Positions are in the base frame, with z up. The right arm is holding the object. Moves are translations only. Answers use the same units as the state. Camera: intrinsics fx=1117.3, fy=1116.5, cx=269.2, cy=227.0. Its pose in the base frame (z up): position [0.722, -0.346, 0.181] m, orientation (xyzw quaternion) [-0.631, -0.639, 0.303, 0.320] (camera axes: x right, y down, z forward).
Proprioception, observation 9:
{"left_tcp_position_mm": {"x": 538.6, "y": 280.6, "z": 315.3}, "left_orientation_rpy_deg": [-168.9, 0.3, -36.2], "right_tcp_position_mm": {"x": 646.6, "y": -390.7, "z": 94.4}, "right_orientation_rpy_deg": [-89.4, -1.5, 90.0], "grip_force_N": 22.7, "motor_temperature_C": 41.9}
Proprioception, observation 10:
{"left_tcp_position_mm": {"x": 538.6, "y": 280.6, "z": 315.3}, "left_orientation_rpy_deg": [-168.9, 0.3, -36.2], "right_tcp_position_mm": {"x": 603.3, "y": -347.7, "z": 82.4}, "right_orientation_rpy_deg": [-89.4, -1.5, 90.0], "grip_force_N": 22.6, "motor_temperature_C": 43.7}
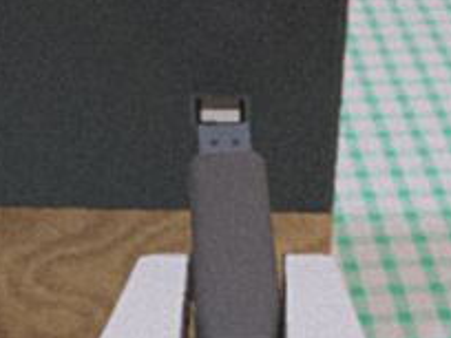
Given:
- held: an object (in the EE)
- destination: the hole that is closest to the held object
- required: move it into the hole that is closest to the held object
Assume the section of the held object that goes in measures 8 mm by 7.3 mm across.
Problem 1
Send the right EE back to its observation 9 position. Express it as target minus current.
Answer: {"x": 43.3, "y": -43.0, "z": 12.0}

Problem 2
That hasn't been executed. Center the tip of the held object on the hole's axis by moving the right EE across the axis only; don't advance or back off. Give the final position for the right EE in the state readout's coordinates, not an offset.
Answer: {"x": 603.3, "y": -348.7, "z": 80.2}

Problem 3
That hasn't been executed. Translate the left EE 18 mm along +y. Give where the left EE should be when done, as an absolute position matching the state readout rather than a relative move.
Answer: {"x": 538.6, "y": 298.6, "z": 315.3}
